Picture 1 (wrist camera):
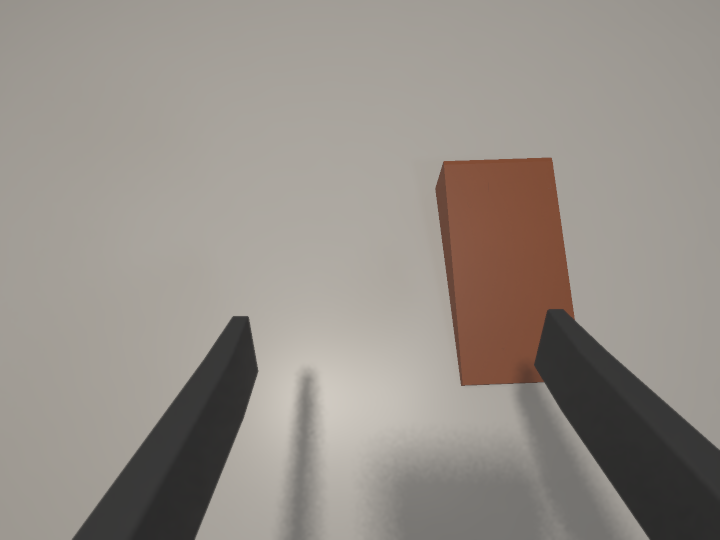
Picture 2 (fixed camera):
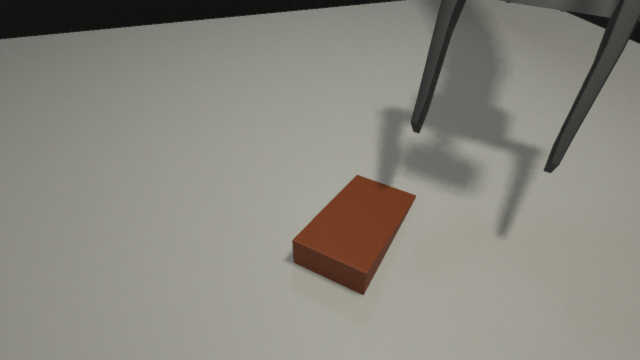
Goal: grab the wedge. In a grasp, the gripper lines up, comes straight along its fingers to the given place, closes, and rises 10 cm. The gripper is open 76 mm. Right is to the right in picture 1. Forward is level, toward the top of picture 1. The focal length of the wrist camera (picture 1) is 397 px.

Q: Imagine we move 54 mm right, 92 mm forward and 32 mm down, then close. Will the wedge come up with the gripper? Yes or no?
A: No

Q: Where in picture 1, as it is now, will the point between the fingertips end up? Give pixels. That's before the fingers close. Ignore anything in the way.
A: (510, 142)

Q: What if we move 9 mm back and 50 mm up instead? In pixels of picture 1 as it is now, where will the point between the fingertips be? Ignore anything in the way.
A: (429, 332)

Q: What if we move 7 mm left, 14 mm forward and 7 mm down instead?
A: (369, 300)

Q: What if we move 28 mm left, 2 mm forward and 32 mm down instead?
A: (306, 356)

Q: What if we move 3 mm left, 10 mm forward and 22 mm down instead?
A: (381, 325)

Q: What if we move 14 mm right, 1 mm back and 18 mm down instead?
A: (438, 359)

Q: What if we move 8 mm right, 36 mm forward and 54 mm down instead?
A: (401, 285)
